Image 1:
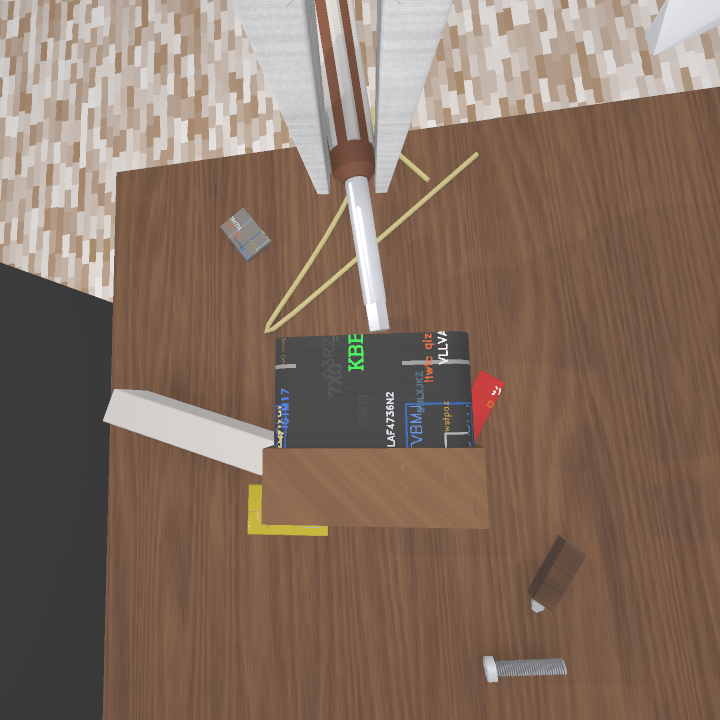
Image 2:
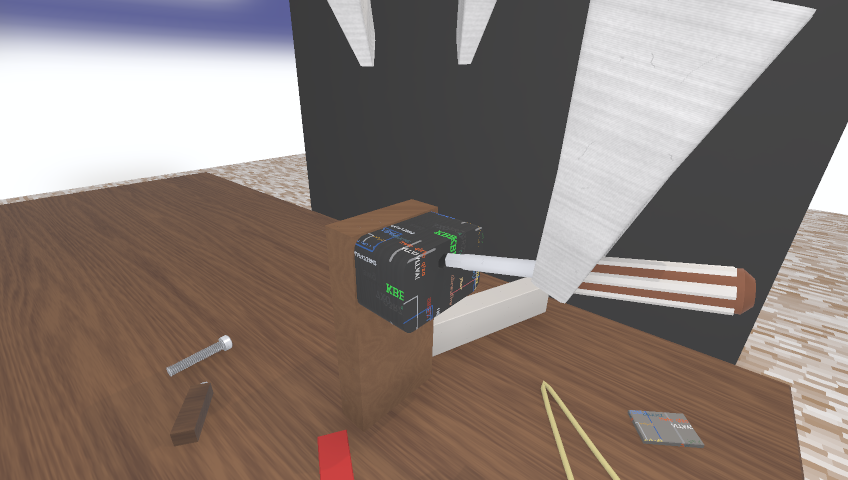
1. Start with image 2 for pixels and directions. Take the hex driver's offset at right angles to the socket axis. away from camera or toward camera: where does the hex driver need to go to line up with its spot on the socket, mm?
away from camera, 0.9 mm

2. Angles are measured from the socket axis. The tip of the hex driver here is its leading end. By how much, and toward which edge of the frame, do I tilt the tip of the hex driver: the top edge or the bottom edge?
13° toward the top edge

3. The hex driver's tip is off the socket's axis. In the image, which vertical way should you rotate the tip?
Up

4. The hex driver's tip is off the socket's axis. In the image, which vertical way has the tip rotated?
Down

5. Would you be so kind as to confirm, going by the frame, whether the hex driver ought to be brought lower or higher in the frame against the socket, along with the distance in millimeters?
Lower, 1.8 mm
